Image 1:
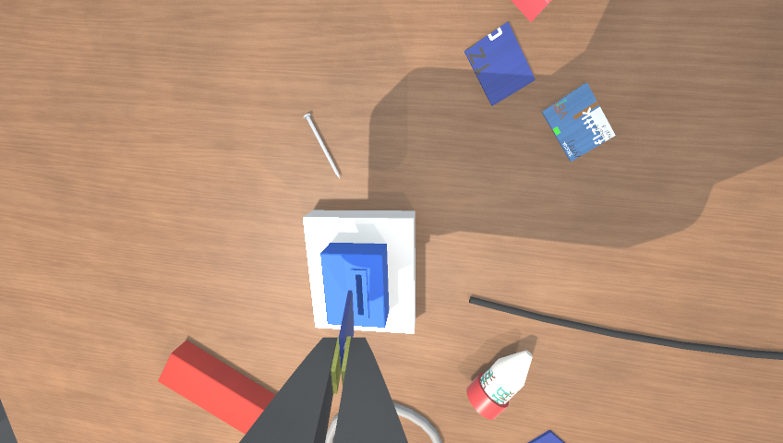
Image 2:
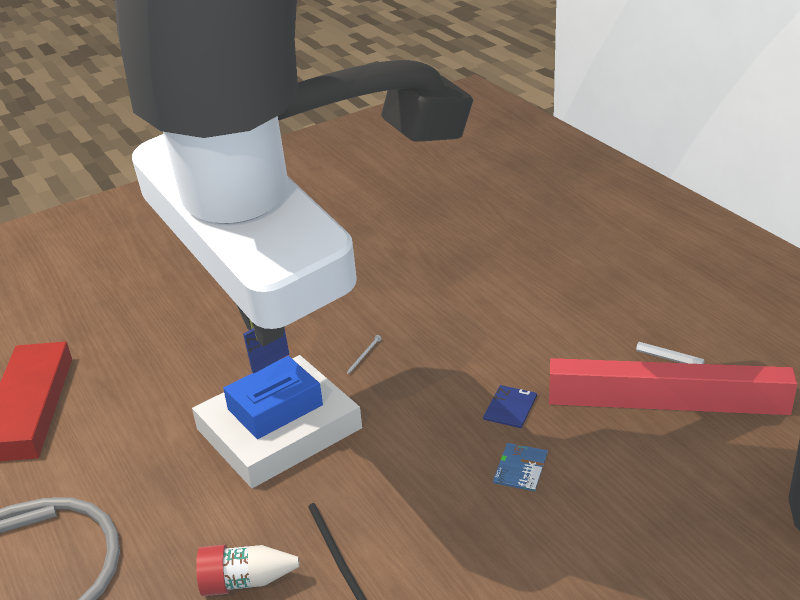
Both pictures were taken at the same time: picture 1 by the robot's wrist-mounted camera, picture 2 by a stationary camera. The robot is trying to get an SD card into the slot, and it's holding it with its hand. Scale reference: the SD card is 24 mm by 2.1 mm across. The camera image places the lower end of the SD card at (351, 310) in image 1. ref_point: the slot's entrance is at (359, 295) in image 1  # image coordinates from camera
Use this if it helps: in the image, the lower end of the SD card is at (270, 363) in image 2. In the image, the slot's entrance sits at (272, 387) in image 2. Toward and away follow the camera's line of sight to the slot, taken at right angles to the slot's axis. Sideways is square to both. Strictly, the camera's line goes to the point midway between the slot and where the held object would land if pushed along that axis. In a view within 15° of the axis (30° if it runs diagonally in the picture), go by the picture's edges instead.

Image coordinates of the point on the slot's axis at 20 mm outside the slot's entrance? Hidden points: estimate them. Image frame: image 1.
(350, 316)
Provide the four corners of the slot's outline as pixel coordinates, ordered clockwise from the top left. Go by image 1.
(355, 274), (361, 274), (363, 315), (358, 314)
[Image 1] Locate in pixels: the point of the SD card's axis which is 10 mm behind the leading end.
(349, 323)
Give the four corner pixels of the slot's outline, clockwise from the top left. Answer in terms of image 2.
(252, 395), (289, 376), (292, 379), (255, 397)
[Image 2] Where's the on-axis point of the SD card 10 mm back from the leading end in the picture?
(268, 351)
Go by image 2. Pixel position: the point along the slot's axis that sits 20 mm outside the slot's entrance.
(268, 360)
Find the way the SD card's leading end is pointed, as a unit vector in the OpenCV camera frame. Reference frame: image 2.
[0.05, 0.71, 0.70]
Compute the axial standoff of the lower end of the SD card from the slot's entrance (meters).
0.0170
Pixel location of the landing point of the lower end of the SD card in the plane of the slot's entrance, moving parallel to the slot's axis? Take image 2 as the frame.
(274, 385)
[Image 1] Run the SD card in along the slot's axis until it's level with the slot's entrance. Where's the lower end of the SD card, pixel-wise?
(359, 293)
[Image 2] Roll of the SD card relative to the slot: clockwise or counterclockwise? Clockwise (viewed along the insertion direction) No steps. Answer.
Clockwise
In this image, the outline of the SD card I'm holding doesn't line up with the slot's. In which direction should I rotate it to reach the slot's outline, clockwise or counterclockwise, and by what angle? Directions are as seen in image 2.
Counterclockwise, 2°.
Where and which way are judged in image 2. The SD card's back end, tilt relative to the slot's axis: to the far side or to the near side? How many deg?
10° to the near side
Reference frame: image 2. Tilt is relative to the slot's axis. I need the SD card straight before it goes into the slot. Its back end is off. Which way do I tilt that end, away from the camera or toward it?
Away from the camera.
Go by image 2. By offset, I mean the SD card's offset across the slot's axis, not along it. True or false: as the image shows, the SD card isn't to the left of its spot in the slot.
True
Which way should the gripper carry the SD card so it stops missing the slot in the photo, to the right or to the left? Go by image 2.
It should carry it to the left.
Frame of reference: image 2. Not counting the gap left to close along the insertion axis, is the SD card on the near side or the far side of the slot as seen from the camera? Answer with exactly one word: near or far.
far
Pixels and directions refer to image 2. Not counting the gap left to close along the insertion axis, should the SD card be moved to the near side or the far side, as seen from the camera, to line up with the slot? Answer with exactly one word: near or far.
near
